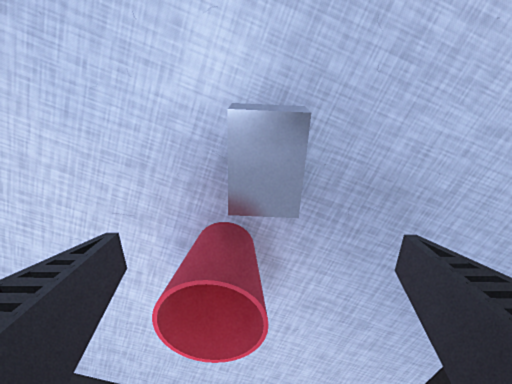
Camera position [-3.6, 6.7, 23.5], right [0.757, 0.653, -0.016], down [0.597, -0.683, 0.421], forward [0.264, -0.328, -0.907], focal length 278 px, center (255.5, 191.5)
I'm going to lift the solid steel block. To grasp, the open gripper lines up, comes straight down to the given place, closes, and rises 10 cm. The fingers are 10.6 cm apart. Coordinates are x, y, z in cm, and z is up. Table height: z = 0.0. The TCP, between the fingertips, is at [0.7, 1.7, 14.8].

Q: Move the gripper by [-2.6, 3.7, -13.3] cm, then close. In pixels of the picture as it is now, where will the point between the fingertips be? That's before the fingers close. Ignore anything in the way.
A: [266, 94]

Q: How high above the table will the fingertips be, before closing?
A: 1.4 cm

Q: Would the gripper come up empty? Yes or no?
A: Yes
